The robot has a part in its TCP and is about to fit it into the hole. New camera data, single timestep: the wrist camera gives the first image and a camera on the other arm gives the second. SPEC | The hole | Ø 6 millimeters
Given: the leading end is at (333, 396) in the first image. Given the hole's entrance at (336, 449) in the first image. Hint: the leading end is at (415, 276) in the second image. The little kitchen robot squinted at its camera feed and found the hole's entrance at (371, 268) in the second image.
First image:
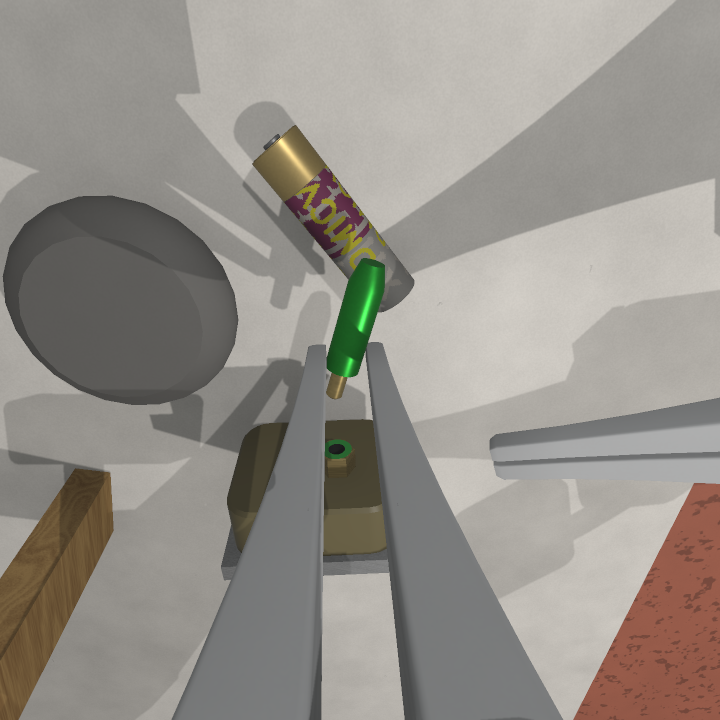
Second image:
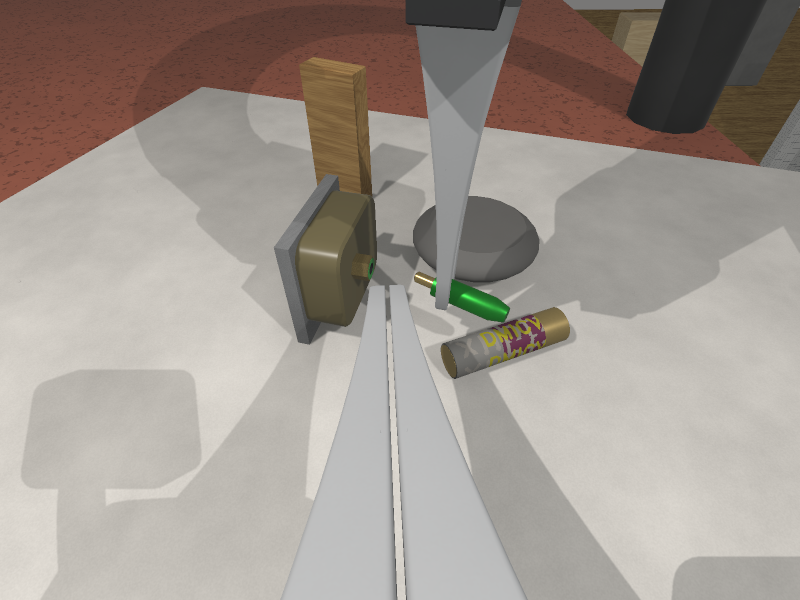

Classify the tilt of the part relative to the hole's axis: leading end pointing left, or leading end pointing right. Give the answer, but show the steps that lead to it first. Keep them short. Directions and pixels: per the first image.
Leading end at (333, 396)
30 mm back along its center line: (357, 315)
If it were straight, that would be at (328, 313)
The difference has a component of 29.4 px right
At about 3.28 px/mm, that's 29.4 / 3.28 = 9.0 mm
Its tail end leans asin(9.0 / 30) = 17° that way, so its leading end points left
=> left
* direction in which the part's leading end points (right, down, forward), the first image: [-0.27, 0.86, 0.44]
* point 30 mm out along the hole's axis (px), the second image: (431, 278)
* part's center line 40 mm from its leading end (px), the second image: (492, 308)
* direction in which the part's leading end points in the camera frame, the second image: [-0.85, -0.39, 0.35]
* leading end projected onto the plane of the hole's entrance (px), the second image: (371, 268)
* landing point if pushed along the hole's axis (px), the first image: (336, 448)

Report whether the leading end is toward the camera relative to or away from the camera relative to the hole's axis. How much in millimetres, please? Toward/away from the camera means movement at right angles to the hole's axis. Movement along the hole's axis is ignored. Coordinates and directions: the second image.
away, 0.1 mm
